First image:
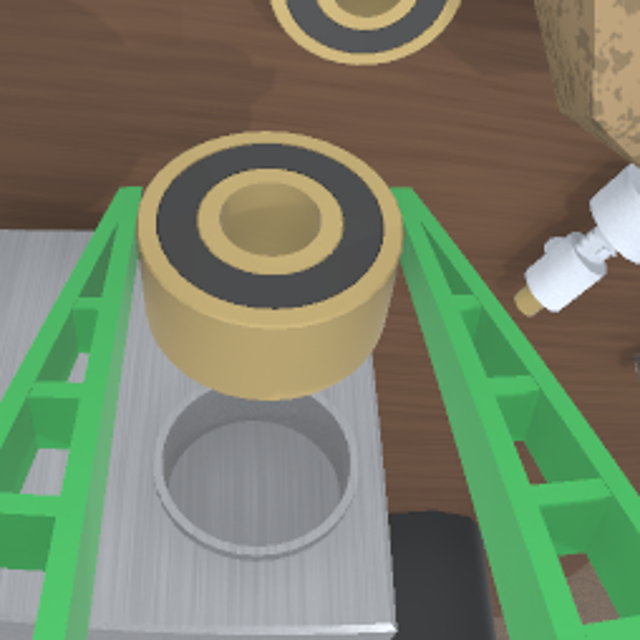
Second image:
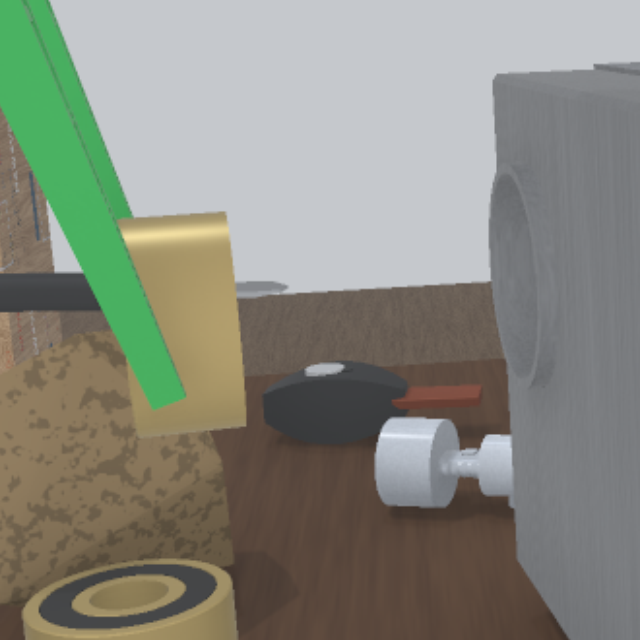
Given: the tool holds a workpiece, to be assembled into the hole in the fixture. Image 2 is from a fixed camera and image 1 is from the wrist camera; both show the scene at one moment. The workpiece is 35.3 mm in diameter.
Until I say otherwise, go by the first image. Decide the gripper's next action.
Shift the workpiece 3.0 mm nearer to the camera. Then slide it straight in.
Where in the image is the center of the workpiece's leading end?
(266, 296)
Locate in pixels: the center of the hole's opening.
(256, 459)
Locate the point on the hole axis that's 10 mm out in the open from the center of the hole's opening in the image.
(258, 434)
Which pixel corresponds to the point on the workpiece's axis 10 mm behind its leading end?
(268, 251)
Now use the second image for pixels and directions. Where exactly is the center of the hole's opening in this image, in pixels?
(512, 276)
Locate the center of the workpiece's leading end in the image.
(235, 319)
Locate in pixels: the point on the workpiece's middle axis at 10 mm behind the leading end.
(171, 324)
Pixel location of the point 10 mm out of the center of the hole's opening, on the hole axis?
(455, 281)
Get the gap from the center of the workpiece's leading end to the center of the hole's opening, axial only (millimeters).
46.5 mm
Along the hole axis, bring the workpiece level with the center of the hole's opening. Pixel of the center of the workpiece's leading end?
(513, 293)
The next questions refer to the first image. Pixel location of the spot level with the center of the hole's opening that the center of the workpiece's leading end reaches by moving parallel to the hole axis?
(256, 445)
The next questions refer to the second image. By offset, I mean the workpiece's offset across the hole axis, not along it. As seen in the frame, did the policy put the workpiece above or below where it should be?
Below
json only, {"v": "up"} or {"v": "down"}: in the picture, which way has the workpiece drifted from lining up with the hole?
{"v": "down"}
